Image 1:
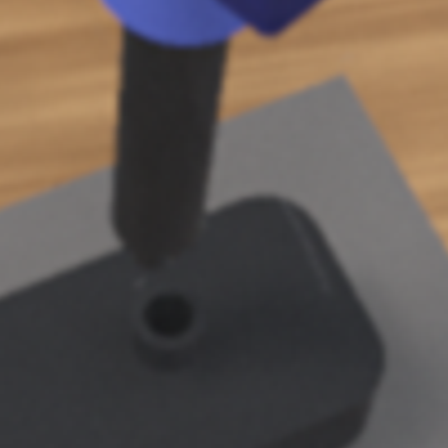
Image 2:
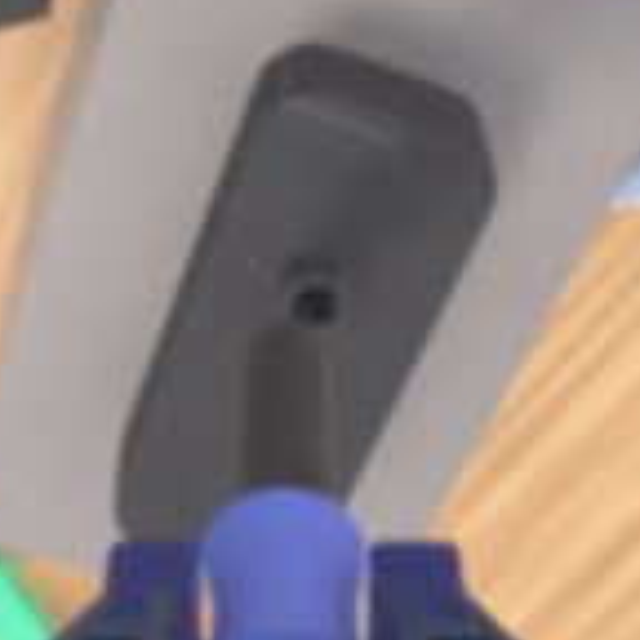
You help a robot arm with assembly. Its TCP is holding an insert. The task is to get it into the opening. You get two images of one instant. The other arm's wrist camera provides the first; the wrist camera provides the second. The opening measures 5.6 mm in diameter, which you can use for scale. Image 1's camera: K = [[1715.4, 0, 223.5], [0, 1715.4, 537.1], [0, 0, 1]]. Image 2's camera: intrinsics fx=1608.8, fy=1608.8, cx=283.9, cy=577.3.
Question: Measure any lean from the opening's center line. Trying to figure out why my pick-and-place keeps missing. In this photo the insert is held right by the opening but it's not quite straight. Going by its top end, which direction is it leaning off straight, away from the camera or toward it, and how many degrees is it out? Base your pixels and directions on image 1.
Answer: Away from the camera, 4°
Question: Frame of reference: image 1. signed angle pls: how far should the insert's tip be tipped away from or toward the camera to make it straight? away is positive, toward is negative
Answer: +4°
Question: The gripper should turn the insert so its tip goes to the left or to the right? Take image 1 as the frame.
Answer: So the tip goes to the right.
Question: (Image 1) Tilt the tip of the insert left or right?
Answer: Right
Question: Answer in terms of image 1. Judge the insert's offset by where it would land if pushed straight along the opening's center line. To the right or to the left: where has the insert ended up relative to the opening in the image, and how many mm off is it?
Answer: To the left, 2 mm
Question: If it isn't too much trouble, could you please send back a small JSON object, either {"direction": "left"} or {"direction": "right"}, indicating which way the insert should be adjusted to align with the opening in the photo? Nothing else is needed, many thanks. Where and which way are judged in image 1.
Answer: {"direction": "right"}
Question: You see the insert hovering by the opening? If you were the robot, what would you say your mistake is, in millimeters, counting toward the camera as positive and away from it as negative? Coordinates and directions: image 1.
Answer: -3 mm
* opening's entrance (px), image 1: (169, 315)
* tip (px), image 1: (153, 249)
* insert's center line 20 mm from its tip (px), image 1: (165, 136)
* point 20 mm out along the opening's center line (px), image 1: (173, 225)
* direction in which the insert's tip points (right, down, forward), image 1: [-0.09, 0.39, 0.91]
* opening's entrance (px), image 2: (314, 306)
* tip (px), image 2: (284, 339)
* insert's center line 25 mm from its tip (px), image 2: (284, 456)
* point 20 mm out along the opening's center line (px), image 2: (319, 403)
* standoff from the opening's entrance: 9 mm
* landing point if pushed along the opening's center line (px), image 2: (283, 298)
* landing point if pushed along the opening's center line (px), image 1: (152, 288)
